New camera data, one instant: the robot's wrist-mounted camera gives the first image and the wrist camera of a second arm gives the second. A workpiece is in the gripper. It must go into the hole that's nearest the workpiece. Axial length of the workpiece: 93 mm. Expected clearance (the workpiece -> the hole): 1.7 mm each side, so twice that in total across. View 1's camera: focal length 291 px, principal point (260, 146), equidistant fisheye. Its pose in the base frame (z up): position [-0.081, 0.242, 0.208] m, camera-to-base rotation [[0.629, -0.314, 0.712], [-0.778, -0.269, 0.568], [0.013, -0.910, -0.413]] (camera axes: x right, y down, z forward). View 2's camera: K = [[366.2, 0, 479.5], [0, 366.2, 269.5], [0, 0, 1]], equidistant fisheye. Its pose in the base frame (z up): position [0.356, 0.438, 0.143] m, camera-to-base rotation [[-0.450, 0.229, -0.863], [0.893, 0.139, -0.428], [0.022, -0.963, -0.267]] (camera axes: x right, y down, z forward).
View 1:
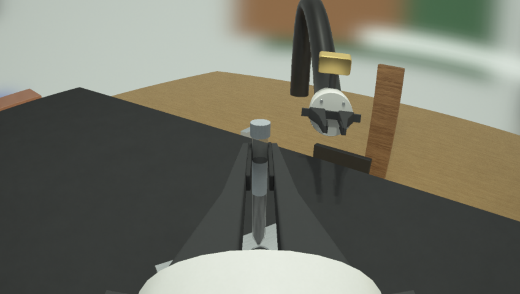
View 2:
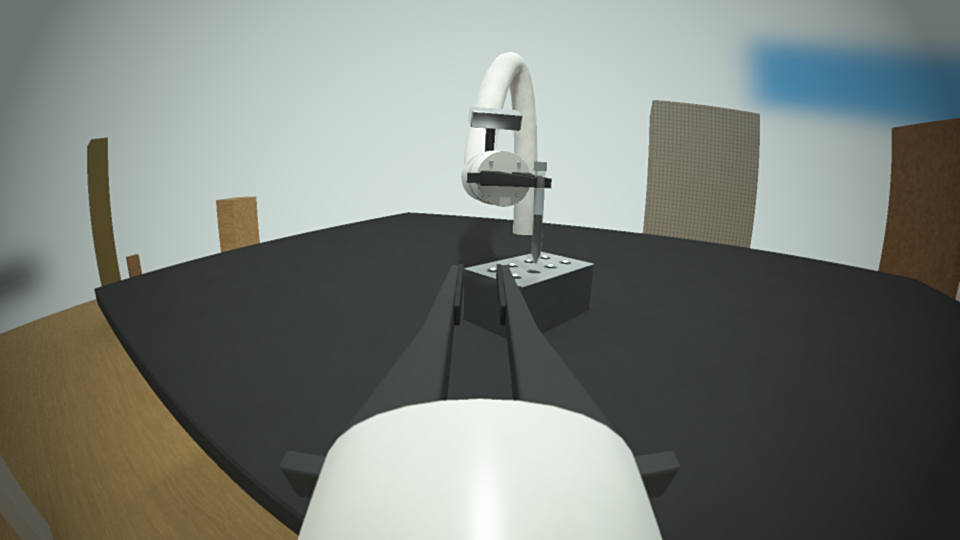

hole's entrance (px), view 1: (260, 252)
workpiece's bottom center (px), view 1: (258, 244)
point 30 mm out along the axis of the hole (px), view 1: (260, 221)
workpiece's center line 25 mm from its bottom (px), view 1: (259, 218)
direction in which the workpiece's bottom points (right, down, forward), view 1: [-0.01, 0.91, 0.41]
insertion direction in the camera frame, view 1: [-0.01, 0.91, 0.41]
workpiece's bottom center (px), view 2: (535, 263)
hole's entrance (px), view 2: (533, 271)
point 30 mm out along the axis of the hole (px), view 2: (535, 239)
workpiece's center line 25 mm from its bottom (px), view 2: (537, 237)
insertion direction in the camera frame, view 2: [-0.02, 0.96, 0.27]
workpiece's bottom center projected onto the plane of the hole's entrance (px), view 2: (535, 271)
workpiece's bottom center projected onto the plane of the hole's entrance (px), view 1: (258, 251)
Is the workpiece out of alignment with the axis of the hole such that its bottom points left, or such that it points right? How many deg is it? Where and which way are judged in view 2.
0°
